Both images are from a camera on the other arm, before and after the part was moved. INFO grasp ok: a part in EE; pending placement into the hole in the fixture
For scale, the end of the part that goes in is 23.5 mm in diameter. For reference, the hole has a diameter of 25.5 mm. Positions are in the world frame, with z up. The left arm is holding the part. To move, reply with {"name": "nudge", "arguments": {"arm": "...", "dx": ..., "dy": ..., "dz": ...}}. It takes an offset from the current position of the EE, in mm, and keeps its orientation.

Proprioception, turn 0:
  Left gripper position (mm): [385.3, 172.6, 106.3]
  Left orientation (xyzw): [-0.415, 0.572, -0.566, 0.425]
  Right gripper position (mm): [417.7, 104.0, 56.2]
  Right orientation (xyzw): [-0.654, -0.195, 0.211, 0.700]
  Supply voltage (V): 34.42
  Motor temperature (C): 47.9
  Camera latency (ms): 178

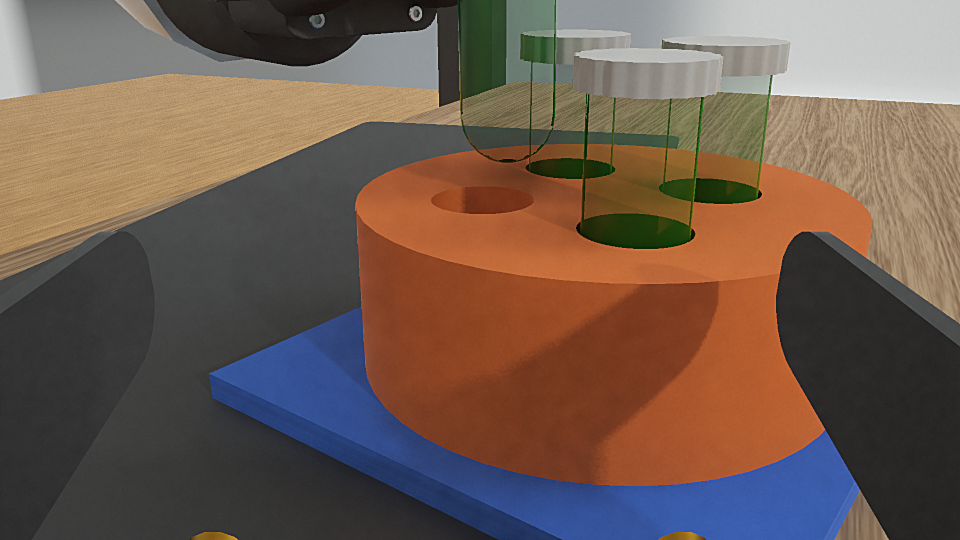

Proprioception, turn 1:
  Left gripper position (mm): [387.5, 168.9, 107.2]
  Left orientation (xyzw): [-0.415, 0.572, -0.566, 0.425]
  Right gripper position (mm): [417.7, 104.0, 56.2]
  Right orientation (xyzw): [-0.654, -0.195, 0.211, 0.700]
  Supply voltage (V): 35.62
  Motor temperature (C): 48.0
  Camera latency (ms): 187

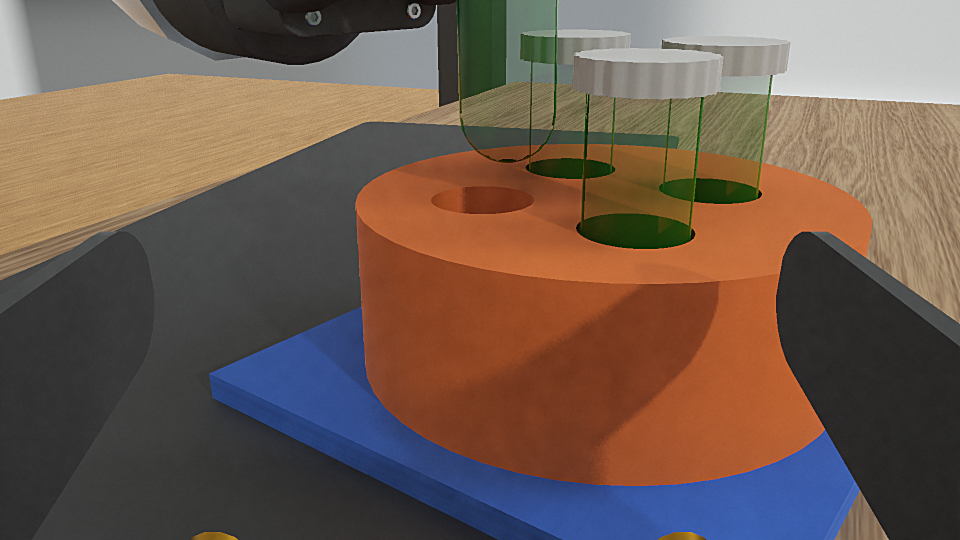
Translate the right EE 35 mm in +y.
{"name": "nudge", "arguments": {"arm": "right", "dx": 0.0, "dy": 35.0, "dz": 0.0}}
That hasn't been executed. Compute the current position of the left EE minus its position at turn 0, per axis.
[2.2, -3.7, 0.9]
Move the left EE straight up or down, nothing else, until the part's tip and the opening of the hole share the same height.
{"name": "nudge", "arguments": {"arm": "left", "dx": 0.0, "dy": 0.0, "dz": -8.4}}
